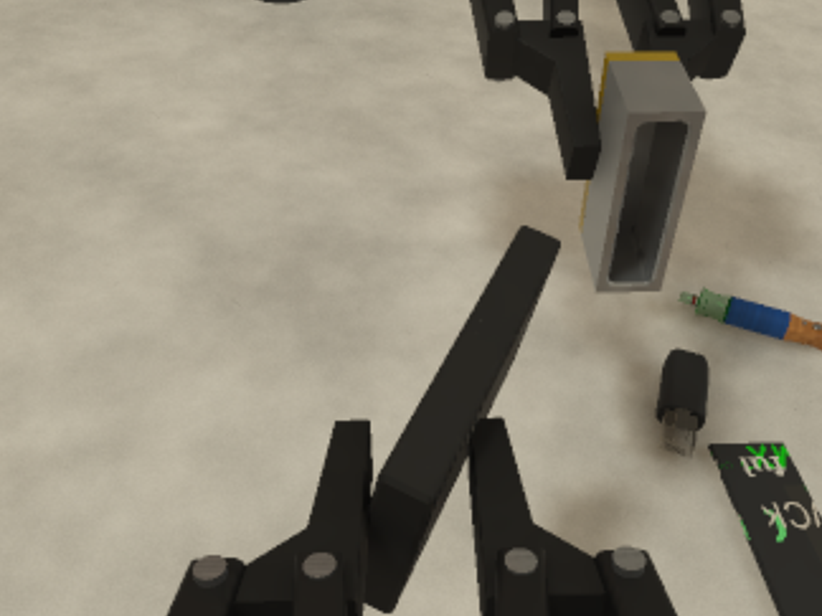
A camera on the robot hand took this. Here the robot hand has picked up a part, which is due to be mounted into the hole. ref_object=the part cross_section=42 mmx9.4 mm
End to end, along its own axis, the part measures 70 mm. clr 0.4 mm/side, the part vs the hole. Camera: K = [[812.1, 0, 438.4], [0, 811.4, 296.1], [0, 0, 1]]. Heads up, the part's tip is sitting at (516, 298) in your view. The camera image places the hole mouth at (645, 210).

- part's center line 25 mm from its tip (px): (478, 373)
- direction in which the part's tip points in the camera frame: [0.38, -0.61, 0.70]
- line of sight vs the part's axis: 43°
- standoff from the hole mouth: 7.0 mm
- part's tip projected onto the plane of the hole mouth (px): (513, 278)
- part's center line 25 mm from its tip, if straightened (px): (528, 382)
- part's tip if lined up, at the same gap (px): (653, 230)

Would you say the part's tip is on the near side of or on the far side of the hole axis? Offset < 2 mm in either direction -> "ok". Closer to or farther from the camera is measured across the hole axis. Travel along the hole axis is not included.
far side

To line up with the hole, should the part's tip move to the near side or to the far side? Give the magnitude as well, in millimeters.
near side, 10.3 mm

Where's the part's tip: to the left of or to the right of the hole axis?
left

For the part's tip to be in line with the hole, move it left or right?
right

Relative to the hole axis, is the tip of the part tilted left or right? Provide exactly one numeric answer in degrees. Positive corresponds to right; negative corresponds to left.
22

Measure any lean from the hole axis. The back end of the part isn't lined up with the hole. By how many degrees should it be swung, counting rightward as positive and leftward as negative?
+22°

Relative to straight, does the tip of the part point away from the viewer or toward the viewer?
away

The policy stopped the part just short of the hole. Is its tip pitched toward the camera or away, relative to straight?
Its tip is pitched away from the camera.

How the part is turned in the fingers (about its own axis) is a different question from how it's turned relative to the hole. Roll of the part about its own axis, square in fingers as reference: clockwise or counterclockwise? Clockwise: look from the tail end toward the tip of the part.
clockwise

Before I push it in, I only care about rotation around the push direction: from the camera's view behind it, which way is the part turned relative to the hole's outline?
Clockwise

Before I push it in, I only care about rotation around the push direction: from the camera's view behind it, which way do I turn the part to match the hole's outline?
Counterclockwise
